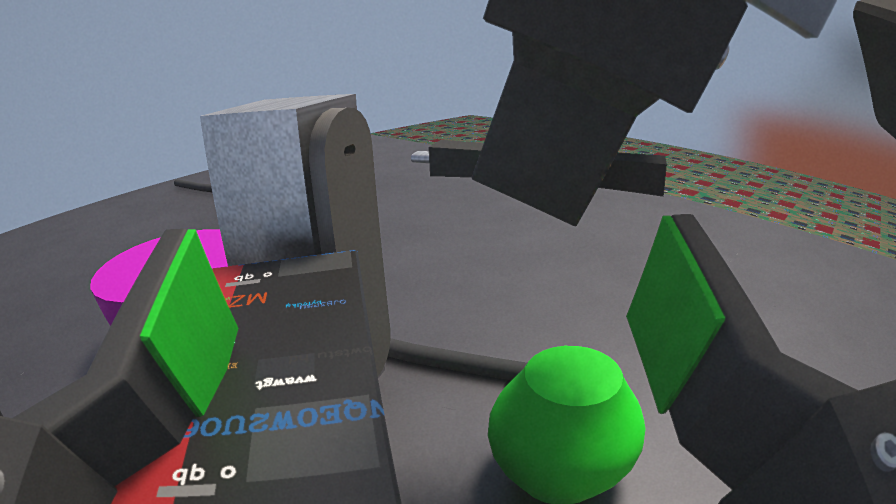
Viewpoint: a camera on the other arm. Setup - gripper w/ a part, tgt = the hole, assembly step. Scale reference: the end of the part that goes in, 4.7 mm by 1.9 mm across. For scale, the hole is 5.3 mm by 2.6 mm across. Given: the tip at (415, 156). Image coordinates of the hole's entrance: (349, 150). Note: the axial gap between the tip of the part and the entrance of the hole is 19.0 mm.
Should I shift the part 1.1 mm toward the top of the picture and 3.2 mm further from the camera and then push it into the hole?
Yes. It's already straight, so go ahead.

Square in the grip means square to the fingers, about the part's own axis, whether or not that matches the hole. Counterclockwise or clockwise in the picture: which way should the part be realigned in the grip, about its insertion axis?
counterclockwise

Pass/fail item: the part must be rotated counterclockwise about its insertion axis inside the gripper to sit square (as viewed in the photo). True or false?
True

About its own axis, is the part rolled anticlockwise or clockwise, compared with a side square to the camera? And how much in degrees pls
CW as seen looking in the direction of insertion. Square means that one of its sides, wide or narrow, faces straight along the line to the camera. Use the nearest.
anticlockwise, 15°

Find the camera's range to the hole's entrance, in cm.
12.4 cm

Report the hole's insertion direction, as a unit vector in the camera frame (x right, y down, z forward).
[-0.93, -0.10, 0.34]

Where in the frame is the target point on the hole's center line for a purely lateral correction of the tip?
(421, 152)

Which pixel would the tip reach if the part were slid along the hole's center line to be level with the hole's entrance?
(342, 154)
